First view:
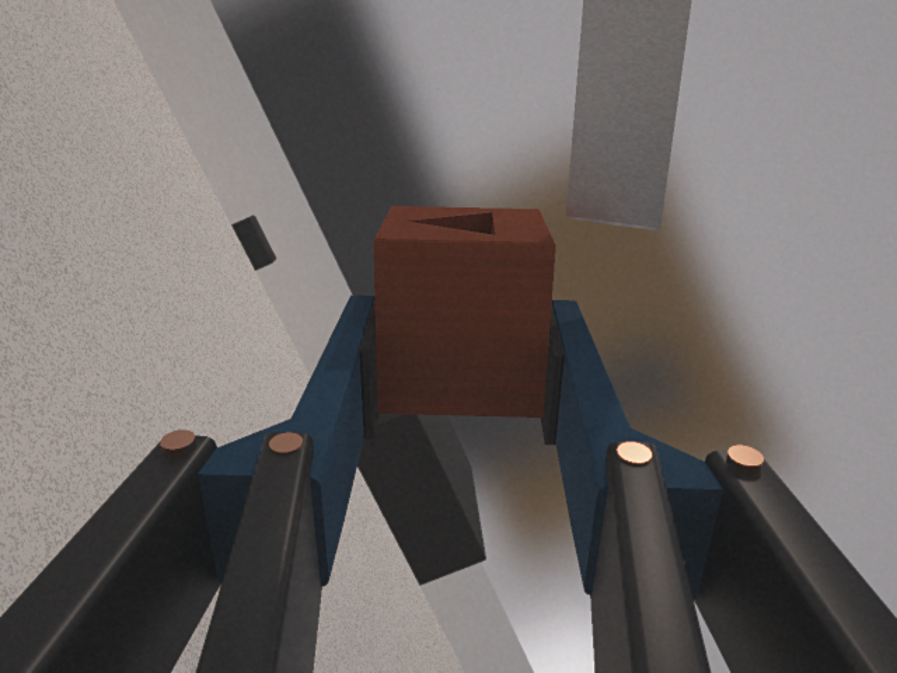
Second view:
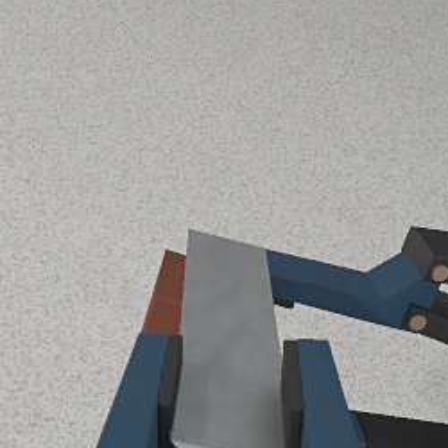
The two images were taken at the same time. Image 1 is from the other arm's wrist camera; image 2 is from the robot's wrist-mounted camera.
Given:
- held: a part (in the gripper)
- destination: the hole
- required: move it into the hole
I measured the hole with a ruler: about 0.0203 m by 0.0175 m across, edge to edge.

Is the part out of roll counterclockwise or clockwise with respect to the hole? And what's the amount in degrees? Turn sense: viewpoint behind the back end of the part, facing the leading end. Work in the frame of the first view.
counterclockwise, 3°

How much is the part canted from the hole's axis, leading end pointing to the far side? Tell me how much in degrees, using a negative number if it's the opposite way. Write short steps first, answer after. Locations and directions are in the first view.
If it were straight, the part would be seen about 78° from end-on
It's seen about 76° from end-on
Its back end leans 78 - 76 = 2° to the near side, so its leading end points to the far side
Final answer: 2

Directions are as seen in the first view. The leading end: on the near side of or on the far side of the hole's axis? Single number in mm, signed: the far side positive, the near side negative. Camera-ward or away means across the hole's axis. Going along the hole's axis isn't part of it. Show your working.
The first view: leading end at x=619, y=219, hole at x=464, y=222
The second view: leading end at x=221, y=258, hole at x=193, y=369
Let g be the gap along the axis, d the offset away from the first view's camera, and s the offset to the right in the first view
s ≈ 31.0 mm
In the first view it looks 1.2 mm out along the axis: 0.98 g + 0.22 d - 0.02 s = 1.2
In the second view it looks 3.8 mm across the axis (right is positive): -0.95 d + 0.3 s = 3.8
Solving: g = 0.6 mm, d = 5.8 mm
Final answer: 5.8
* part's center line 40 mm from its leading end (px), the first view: x=643, y=3
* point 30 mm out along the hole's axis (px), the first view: x=468, y=63
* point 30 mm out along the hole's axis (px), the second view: x=186, y=428
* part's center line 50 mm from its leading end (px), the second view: x=222, y=348
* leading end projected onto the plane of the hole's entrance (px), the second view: x=221, y=257
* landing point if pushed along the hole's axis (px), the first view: x=618, y=223

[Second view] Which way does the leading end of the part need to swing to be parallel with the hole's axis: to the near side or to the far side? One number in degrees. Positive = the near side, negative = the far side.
-1

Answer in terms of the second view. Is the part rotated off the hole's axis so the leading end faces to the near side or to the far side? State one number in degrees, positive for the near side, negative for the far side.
1
